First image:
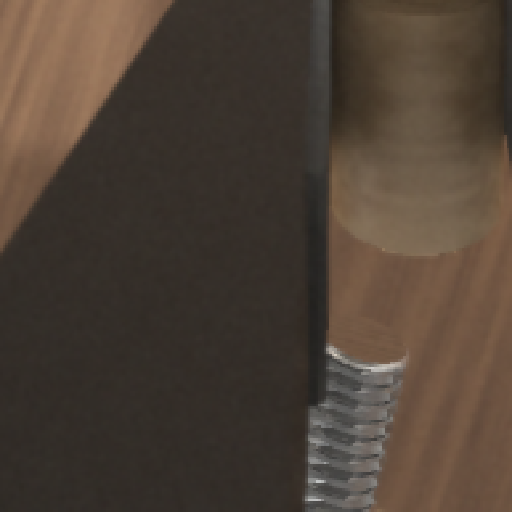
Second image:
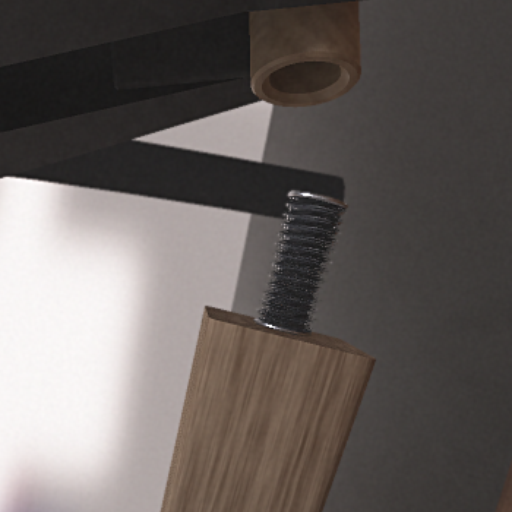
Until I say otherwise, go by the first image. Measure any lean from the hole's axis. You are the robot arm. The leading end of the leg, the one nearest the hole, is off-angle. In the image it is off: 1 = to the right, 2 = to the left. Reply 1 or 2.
1
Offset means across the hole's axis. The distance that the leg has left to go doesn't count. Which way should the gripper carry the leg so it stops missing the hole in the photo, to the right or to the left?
It should carry it to the right.
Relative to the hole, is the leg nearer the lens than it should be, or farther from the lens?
Farther
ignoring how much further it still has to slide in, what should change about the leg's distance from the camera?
make it closer
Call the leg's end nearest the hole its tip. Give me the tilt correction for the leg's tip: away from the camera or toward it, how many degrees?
Toward the camera, 15°
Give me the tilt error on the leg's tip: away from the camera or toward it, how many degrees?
Away from the camera, 15°
